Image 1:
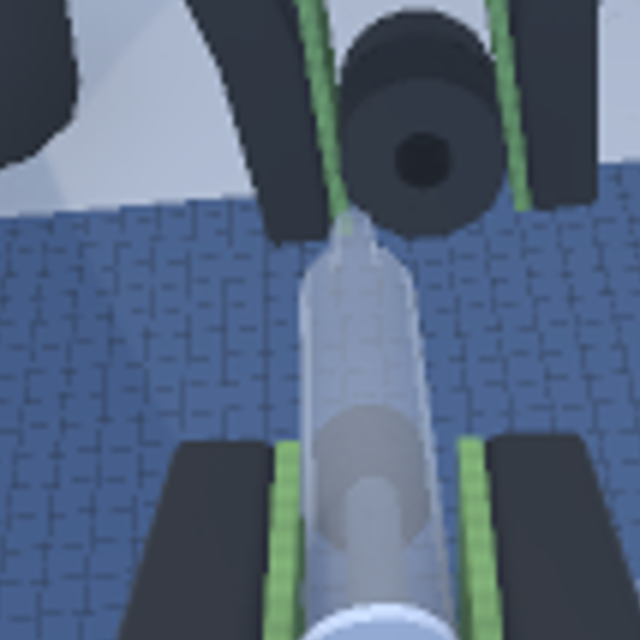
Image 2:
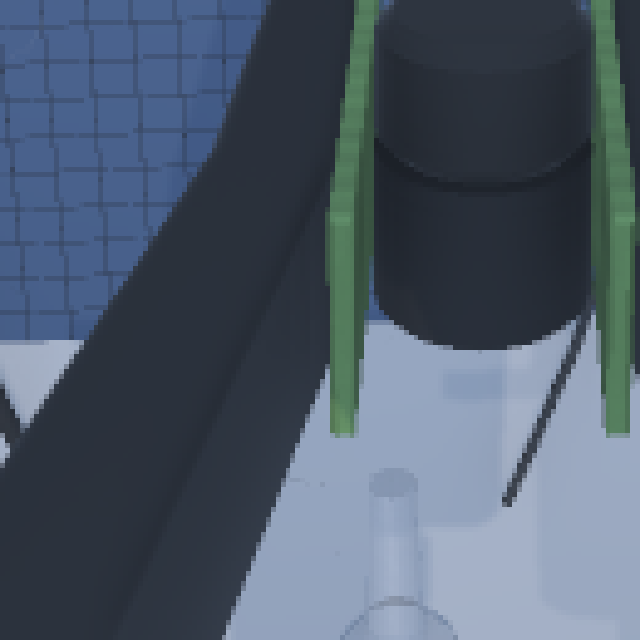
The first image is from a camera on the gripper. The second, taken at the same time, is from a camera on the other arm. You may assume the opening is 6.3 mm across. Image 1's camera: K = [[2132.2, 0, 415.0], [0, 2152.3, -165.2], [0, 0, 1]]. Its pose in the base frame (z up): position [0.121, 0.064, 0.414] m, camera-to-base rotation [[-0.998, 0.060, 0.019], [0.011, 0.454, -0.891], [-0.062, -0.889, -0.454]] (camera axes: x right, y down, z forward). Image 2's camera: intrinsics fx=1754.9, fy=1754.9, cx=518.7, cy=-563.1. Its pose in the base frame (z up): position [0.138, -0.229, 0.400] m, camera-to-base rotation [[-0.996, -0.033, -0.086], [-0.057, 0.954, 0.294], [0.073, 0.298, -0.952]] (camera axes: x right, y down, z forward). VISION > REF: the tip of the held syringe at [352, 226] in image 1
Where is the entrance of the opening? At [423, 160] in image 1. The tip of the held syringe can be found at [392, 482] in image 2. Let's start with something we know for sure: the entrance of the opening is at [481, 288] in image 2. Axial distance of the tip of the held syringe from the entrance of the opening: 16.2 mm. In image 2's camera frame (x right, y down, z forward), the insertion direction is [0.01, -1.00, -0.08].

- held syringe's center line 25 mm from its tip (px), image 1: [361, 350]
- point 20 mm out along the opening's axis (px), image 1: [429, 243]
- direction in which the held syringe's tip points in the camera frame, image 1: [-0.06, -0.25, 0.97]
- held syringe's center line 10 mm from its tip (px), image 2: [395, 596]
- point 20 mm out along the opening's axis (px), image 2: [479, 518]
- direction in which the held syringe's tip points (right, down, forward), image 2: [-0.02, -1.00, -0.08]
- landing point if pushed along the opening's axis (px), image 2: [393, 295]
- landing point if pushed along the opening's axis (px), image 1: [353, 160]
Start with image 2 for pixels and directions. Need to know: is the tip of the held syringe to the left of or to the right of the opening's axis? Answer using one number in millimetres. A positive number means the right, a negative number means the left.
-7.3
